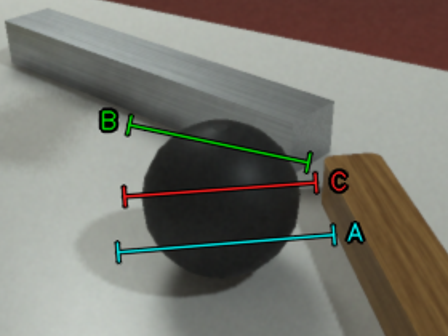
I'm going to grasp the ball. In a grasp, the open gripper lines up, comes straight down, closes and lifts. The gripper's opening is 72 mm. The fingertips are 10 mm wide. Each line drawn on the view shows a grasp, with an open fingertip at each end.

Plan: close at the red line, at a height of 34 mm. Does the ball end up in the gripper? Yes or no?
Yes
